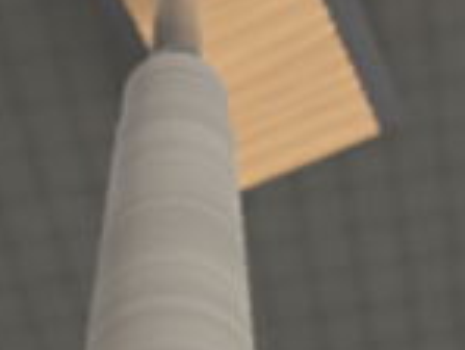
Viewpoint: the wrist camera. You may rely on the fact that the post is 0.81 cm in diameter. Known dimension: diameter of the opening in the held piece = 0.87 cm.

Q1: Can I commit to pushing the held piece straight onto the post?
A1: Yes. It's lined up and straight, so guide it straight on.
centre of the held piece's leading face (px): (176, 99)
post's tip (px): (176, 70)
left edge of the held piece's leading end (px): (124, 98)
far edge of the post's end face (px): (176, 95)
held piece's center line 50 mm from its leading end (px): (170, 336)
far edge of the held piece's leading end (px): (174, 145)
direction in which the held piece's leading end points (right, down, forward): [-0.04, -0.38, 0.93]
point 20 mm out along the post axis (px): (175, 133)
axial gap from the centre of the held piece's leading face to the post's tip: 10.1 mm
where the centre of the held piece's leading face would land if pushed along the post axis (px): (176, 70)
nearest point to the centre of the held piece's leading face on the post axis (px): (176, 99)
